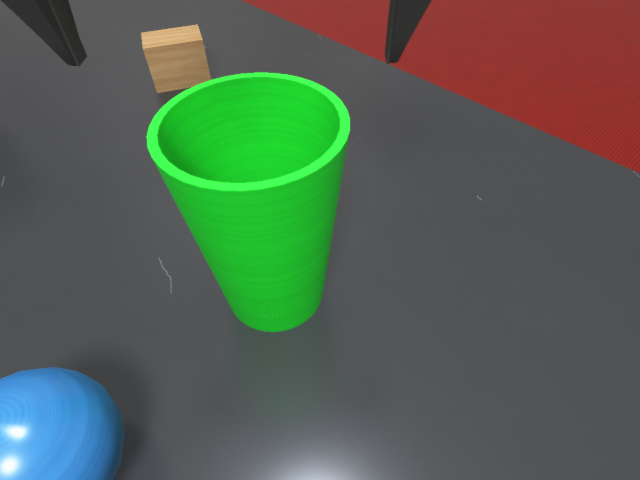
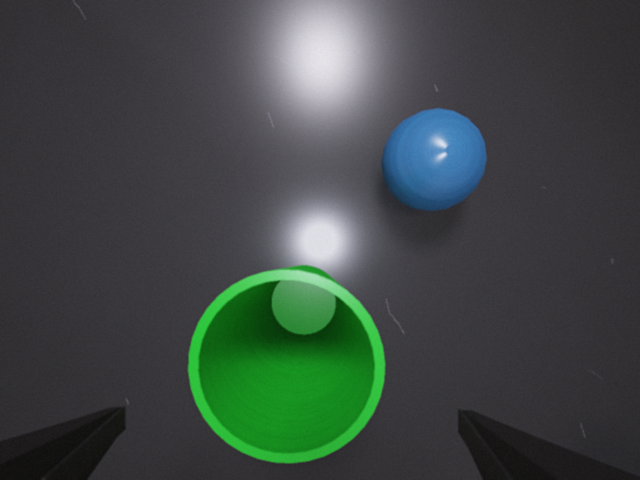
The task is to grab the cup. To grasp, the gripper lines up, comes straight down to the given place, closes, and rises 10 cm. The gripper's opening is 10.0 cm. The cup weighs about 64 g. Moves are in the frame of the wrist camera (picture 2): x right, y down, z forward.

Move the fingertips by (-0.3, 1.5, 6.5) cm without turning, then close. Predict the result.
It's held firmly, and lifts cleanly.

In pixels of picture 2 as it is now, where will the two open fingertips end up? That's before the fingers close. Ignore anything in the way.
(196, 375) and (395, 377)

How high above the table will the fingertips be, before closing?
5.8 cm

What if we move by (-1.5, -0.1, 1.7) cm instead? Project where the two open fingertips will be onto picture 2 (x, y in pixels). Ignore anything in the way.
(112, 388) and (394, 390)

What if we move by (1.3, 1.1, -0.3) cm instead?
(161, 461) and (505, 465)
